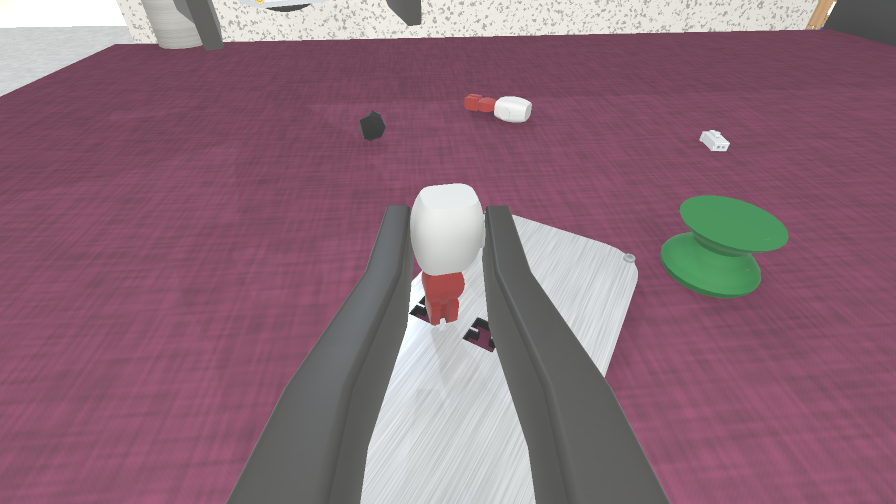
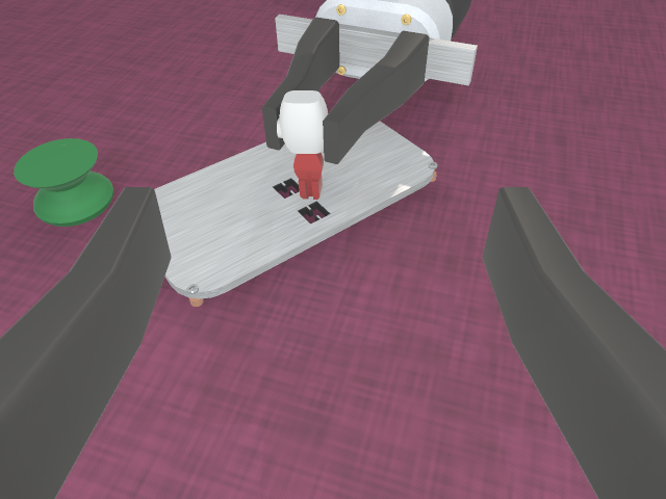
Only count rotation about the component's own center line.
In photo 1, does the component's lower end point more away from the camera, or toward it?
away
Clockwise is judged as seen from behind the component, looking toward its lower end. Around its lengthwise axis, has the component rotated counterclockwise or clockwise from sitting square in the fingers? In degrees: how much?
counterclockwise, 15 degrees
